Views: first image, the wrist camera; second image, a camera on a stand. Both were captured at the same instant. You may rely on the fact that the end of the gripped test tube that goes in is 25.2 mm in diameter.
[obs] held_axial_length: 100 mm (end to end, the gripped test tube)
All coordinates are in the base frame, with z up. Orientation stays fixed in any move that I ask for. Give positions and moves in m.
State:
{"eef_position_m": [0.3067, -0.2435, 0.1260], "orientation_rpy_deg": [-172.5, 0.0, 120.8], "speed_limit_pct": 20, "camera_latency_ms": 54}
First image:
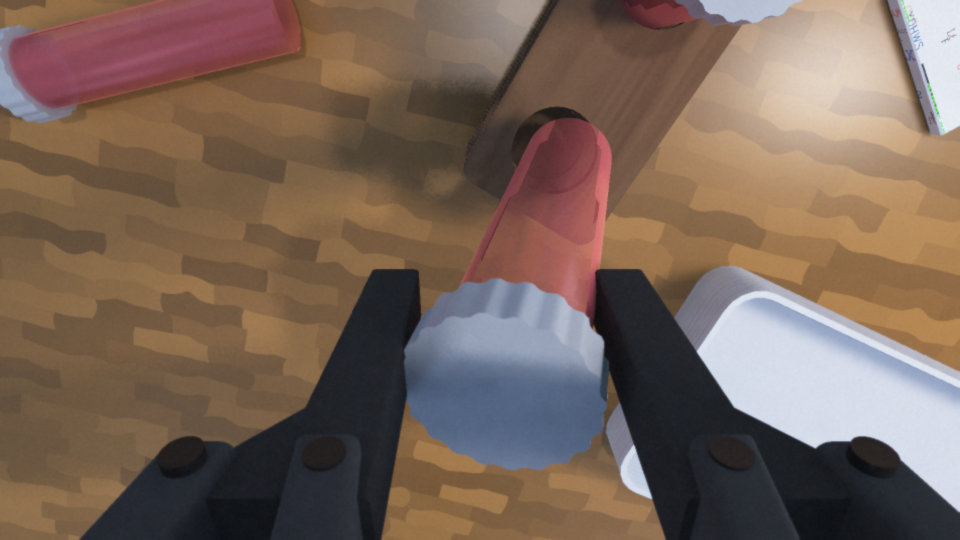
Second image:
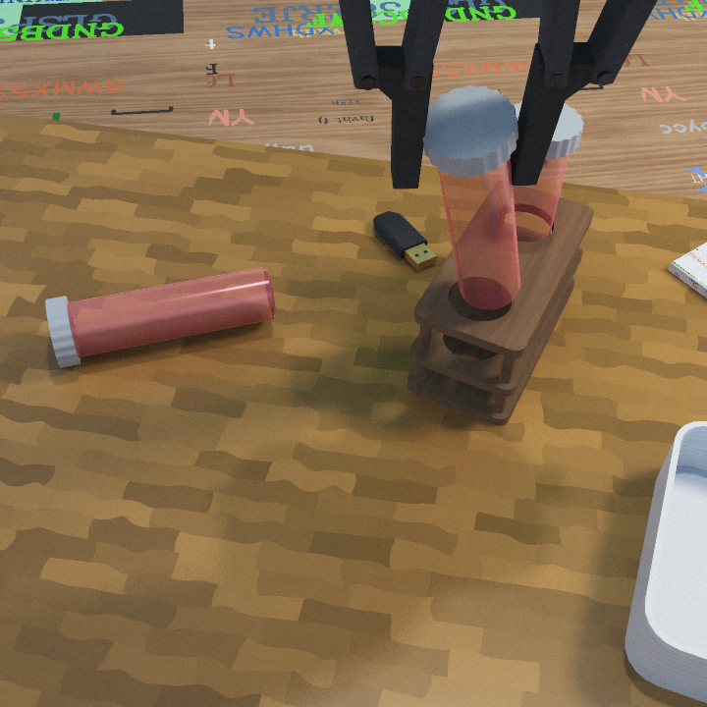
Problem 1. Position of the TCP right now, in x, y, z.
[0.3067, -0.2435, 0.1260]

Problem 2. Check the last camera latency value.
54 ms
